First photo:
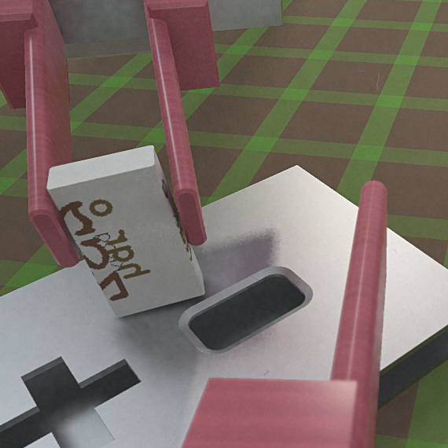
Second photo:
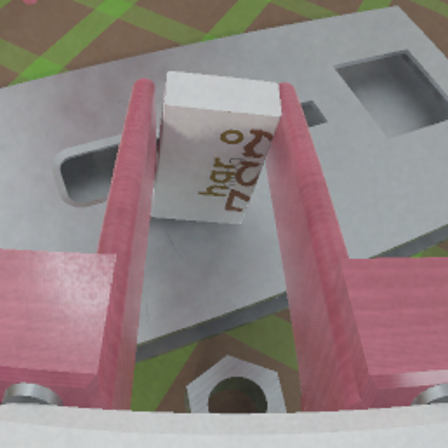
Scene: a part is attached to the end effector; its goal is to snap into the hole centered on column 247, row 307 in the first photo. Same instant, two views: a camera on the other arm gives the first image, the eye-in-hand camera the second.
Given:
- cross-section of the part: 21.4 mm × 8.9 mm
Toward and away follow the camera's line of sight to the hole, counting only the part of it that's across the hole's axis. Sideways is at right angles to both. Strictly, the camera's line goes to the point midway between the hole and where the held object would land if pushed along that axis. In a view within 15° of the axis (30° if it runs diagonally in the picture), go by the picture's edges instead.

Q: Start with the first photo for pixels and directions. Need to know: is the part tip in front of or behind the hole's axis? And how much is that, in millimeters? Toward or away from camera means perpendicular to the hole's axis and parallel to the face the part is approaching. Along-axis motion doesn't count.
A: 13 mm behind
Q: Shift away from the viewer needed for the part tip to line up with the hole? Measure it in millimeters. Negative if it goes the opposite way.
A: -13
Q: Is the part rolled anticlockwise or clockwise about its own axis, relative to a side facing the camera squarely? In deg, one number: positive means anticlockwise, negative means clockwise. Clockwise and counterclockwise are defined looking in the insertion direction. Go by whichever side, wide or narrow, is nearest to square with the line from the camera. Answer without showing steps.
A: -12
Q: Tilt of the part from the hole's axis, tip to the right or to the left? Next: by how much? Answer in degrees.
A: 3° right
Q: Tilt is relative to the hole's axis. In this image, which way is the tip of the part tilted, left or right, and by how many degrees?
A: Right, 3 degrees
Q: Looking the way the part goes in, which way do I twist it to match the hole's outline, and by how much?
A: Counterclockwise, 23°
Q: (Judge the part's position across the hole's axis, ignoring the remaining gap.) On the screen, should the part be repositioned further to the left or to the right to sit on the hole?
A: It should be repositioned further to the right.
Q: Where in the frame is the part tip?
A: (160, 294)
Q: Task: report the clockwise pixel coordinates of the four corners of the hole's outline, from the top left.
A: (181, 318), (277, 267), (310, 296), (212, 352)
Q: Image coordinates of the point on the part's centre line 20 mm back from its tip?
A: (131, 231)
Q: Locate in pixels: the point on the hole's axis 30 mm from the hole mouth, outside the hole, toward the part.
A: (222, 206)
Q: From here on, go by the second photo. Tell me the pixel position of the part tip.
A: (196, 204)
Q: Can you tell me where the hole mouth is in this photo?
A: (116, 165)
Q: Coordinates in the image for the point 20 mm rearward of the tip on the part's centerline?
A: (209, 152)
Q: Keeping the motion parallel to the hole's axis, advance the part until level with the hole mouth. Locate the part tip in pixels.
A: (196, 206)
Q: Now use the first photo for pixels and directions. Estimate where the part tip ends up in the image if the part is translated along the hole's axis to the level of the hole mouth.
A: (160, 296)
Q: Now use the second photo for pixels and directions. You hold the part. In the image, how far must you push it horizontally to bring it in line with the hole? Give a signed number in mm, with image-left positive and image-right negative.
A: +20 mm
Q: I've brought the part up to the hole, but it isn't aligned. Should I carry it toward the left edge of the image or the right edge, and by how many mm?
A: The left edge, 20 mm
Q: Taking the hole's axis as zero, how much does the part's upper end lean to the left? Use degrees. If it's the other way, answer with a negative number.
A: -3
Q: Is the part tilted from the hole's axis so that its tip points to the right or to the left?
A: left
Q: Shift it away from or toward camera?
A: Away
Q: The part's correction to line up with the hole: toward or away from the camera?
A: Away
